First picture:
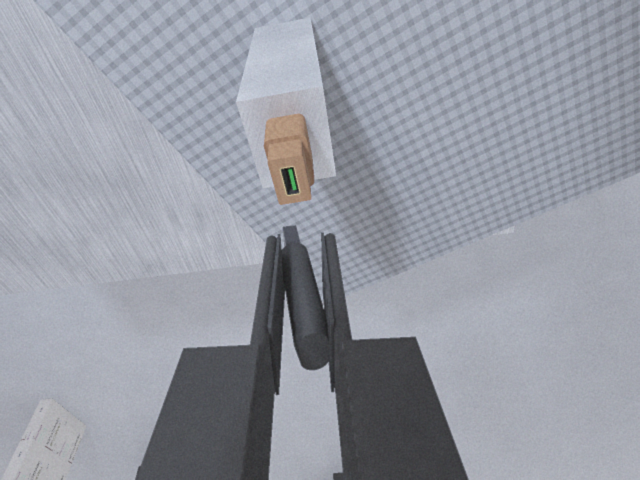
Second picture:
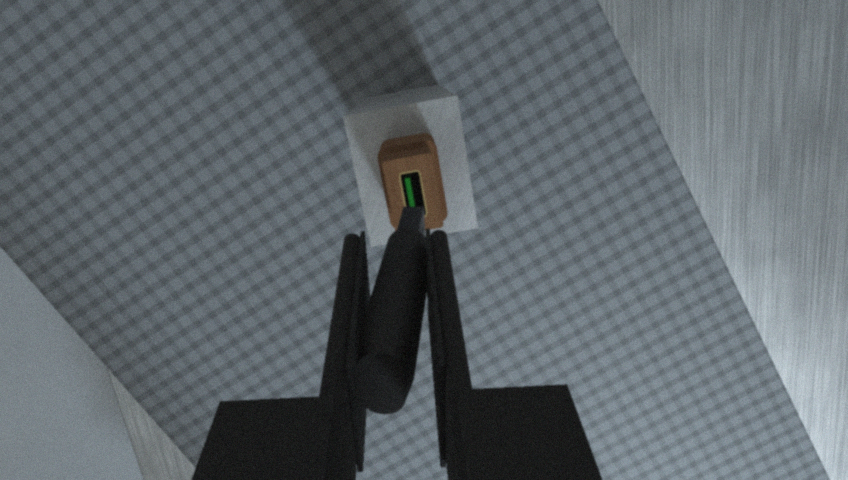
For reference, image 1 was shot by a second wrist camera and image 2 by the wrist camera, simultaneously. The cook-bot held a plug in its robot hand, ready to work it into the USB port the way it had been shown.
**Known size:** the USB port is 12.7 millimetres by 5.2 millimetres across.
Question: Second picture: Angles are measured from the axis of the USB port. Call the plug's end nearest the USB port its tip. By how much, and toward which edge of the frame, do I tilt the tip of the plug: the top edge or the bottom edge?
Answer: 11° toward the bottom edge
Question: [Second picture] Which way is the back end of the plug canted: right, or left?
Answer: It's canted left.
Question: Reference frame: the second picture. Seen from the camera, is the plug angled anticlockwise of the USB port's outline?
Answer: No
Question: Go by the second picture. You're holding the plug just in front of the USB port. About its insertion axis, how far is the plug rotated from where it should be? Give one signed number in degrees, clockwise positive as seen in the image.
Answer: +8°
